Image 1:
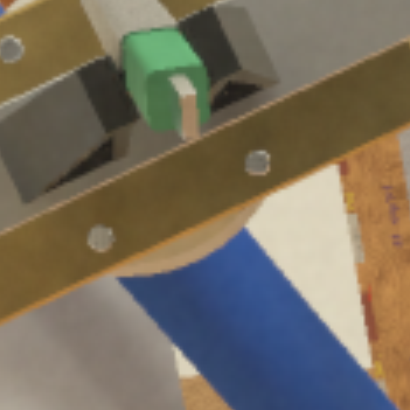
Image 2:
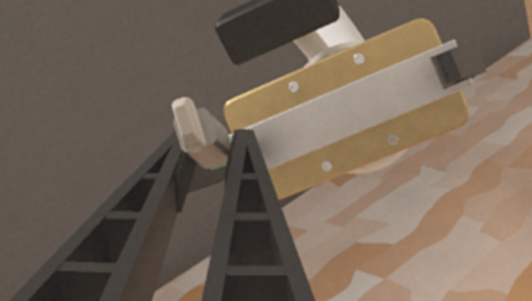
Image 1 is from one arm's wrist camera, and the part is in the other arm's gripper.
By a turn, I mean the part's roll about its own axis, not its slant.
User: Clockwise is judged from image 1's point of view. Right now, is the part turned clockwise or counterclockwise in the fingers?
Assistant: Clockwise

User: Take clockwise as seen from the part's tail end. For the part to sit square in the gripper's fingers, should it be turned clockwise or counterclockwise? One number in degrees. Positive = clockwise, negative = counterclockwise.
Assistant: 18

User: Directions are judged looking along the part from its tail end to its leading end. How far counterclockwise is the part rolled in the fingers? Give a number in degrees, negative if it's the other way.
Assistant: 18
